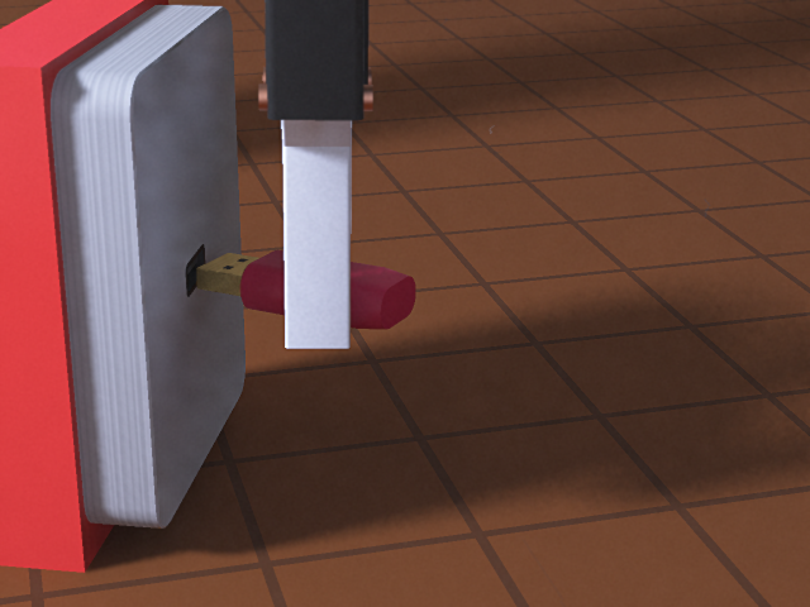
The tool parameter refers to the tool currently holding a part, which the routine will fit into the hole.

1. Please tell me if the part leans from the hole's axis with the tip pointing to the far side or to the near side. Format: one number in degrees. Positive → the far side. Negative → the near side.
19
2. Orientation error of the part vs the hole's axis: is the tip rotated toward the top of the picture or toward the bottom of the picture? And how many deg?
6° up
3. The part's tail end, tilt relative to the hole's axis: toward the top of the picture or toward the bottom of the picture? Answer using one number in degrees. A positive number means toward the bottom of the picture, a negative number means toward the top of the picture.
6
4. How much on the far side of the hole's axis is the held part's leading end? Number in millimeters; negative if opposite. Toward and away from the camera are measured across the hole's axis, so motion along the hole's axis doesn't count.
0.9
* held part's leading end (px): (212, 270)
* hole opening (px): (195, 270)
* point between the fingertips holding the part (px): (319, 311)
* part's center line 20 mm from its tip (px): (295, 284)
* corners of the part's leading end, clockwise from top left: (195, 268), (228, 252), (229, 272), (196, 289)
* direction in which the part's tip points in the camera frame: [-0.89, -0.15, 0.44]
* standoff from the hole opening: 3.4 mm
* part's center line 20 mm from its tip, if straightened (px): (307, 275)
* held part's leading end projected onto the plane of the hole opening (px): (196, 269)
